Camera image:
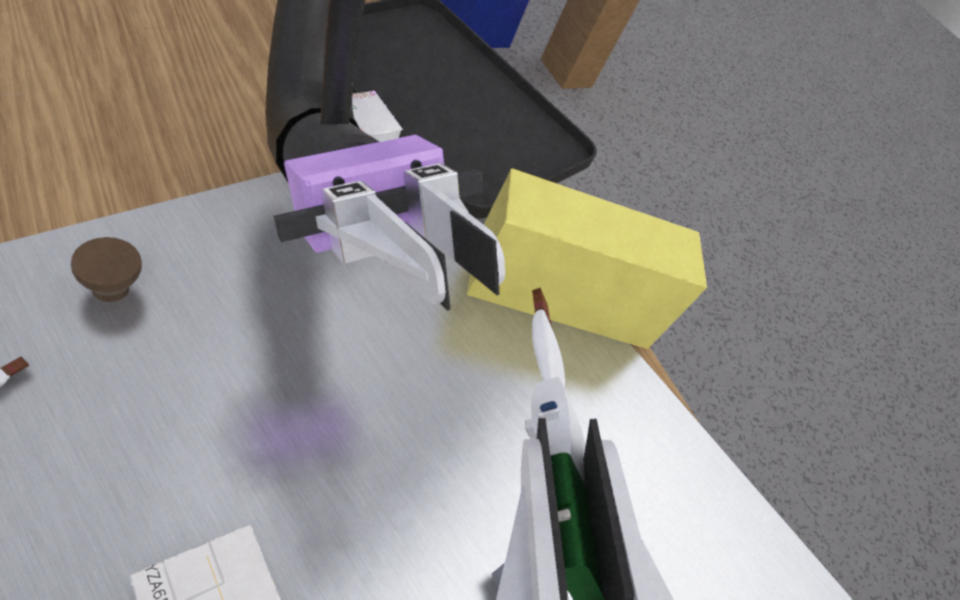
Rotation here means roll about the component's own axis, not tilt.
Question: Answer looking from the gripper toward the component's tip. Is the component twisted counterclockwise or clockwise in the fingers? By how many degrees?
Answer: counterclockwise, 23°
